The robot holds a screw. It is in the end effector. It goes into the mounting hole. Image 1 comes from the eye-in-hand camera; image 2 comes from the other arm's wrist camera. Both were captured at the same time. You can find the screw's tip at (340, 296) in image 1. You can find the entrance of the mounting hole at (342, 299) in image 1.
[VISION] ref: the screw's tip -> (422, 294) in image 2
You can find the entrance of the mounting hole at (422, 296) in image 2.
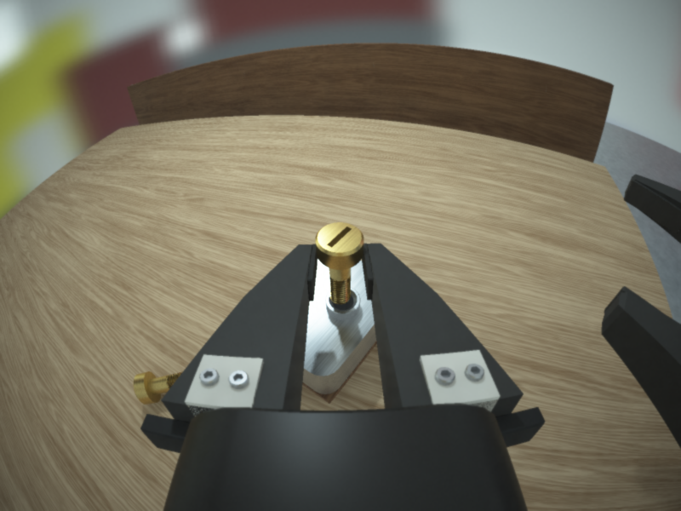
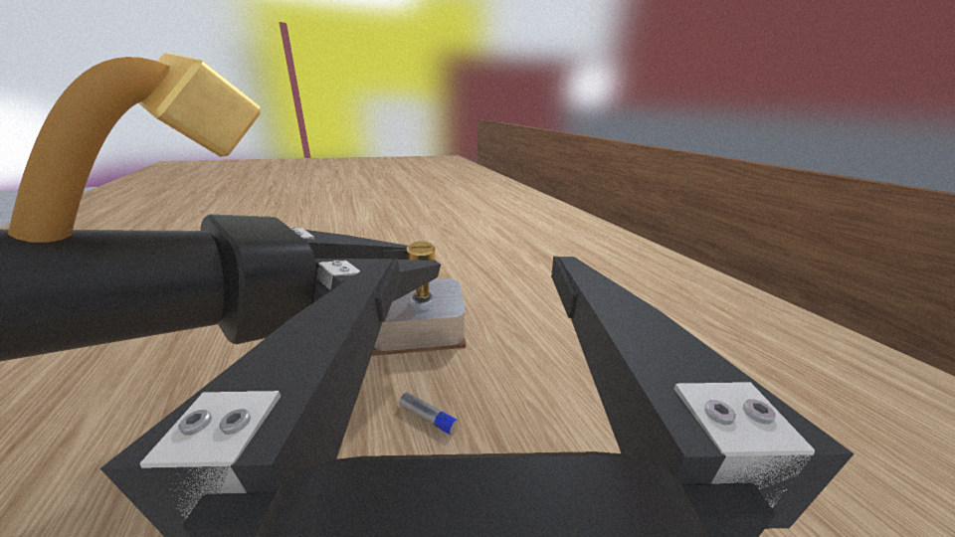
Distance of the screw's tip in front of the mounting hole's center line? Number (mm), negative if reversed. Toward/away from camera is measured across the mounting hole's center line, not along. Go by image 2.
-2
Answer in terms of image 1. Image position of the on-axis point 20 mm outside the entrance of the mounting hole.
(342, 277)
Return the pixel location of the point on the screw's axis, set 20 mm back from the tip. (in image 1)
(340, 274)
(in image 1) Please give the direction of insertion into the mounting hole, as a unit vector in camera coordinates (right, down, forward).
[0.01, 0.69, 0.73]
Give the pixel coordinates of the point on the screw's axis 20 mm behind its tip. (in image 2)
(422, 275)
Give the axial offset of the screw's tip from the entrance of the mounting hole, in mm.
0
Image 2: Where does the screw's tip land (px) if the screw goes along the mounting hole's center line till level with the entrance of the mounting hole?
(422, 295)
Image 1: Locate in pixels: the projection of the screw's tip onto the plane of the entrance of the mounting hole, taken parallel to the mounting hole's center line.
(340, 297)
